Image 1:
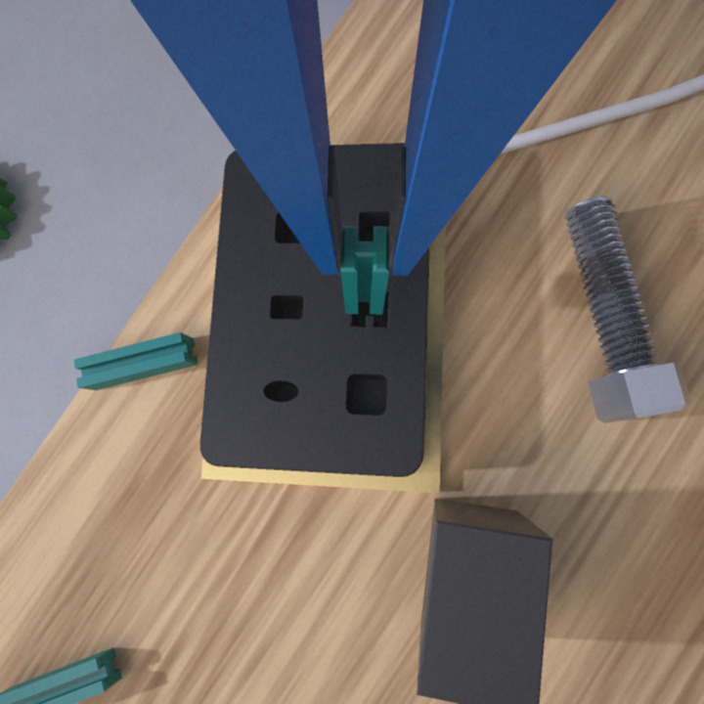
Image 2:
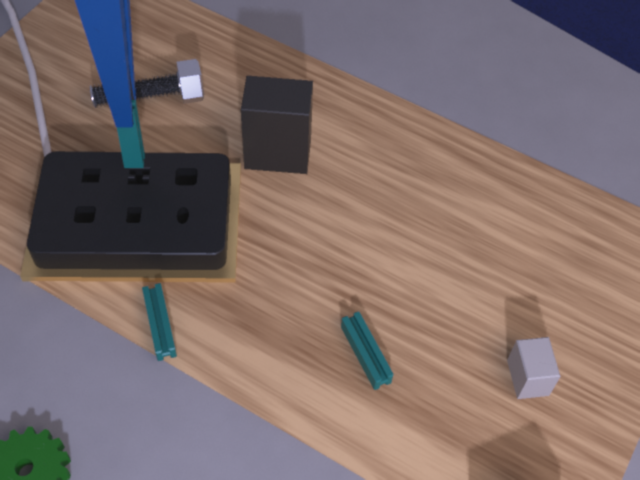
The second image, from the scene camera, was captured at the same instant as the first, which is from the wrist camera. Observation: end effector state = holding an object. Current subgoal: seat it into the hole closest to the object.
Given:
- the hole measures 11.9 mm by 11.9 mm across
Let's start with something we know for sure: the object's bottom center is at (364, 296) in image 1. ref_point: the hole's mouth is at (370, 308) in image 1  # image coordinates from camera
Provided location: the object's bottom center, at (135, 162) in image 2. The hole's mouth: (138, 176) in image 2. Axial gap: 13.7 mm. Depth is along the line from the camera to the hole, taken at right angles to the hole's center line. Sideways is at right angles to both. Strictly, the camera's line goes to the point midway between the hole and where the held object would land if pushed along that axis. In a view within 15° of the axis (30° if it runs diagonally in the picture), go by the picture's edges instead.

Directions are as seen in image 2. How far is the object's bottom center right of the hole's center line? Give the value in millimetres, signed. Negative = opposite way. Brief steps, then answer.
Bottom at (135, 162), hole at (138, 176)
Gap along the axis ≈ 13.7 mm
Pushed straight in, it lands at (138, 176)
Its miss has a component of 0.7 px left
Scale that way ≈ 1.7 px/mm
Offset = 0.7 / 1.7 = 0.4 mm
So: -0.4
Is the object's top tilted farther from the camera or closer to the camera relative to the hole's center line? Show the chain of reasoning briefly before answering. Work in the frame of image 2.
Bottom at (135, 162)
20 mm back along its center line: (130, 137)
If it were straight, that would be at (130, 140)
The difference has a component of 3.2 px farther from the camera
At about 1.36 px/mm, that's 3.2 / 1.36 = 2.4 mm
Its top leans asin(2.4 / 20) = 7° that way, so its bottom points closer to the camera
So: farther
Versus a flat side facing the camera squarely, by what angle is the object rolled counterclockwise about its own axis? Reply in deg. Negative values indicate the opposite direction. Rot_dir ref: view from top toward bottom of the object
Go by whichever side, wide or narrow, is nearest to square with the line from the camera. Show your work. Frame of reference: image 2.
Across its bottom, its midline runs from (126, 162) to (143, 162)
Square to the camera, that would run from (126, 163) to (143, 160)
So it's rolled about 12° clockwise
So: -12
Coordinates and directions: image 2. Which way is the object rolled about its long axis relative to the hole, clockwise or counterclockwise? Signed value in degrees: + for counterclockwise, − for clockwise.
1
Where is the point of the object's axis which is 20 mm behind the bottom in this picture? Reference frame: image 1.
(364, 277)
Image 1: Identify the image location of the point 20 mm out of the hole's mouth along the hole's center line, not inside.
(362, 292)
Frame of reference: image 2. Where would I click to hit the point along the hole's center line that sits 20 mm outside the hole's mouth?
(134, 155)
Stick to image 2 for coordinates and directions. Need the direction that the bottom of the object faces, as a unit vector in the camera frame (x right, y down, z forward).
[-0.03, 0.65, 0.76]
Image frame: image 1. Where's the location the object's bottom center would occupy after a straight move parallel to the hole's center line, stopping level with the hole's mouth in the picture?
(369, 307)
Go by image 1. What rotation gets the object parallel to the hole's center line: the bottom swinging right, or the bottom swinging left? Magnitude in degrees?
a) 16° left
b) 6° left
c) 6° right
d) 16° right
c
